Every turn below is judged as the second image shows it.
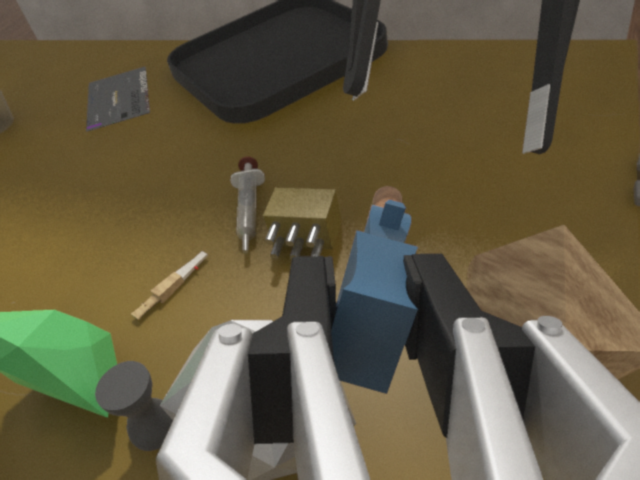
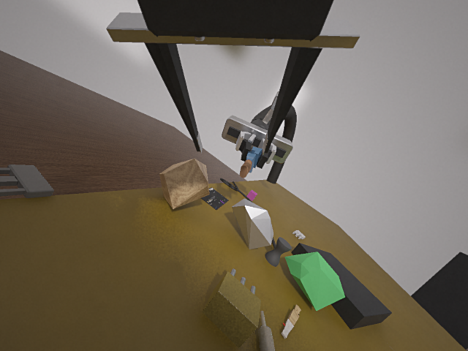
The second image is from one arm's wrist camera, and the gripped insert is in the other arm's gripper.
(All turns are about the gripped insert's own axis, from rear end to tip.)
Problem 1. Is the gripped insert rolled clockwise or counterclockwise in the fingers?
counterclockwise
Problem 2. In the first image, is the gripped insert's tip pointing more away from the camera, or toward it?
away
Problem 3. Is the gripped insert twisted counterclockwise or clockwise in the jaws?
counterclockwise
